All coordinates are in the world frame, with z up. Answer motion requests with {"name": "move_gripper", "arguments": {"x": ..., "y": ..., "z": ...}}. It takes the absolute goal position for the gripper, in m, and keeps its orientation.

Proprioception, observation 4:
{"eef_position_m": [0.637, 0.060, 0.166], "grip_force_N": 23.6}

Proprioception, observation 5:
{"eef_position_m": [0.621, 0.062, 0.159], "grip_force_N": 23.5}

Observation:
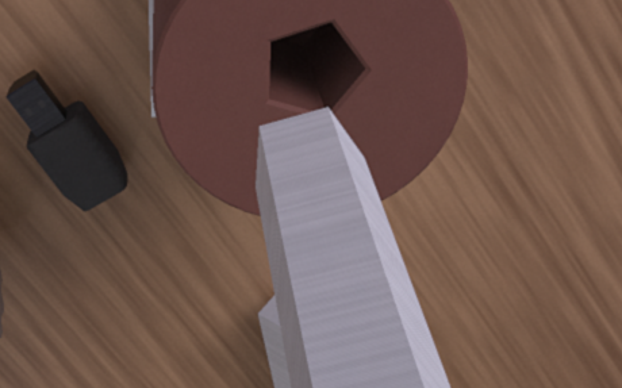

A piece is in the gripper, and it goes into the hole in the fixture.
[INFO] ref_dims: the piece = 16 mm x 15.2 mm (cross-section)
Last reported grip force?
23.5 N
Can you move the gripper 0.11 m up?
{"name": "move_gripper", "arguments": {"x": 0.621, "y": 0.062, "z": 0.269}}
